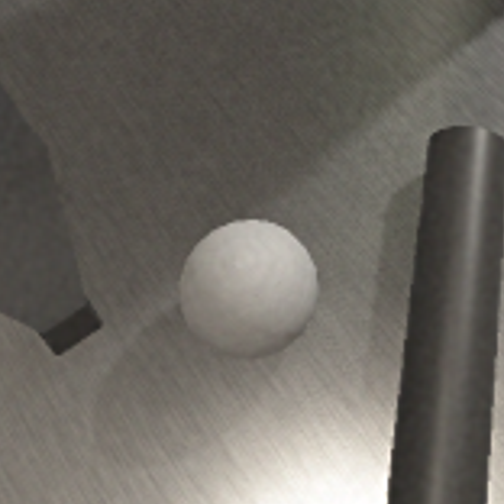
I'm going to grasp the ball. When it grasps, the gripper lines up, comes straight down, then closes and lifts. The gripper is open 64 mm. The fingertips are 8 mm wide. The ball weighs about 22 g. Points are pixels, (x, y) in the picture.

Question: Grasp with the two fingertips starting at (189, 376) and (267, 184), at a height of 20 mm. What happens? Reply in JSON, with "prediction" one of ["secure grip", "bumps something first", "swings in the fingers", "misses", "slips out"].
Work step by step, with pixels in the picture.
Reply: Way in: clear.
The fingers overlap it by 21 mm from their tips.
Width at the pads: 40 mm
Once gripped, the pads press on it about 10° from head-on.
Weight: about 22 g
Center of mass: (249, 289), 7 mm horizontally from the middle of where it's gripped
The pads can hold that.
Answer: {"prediction": "secure grip"}
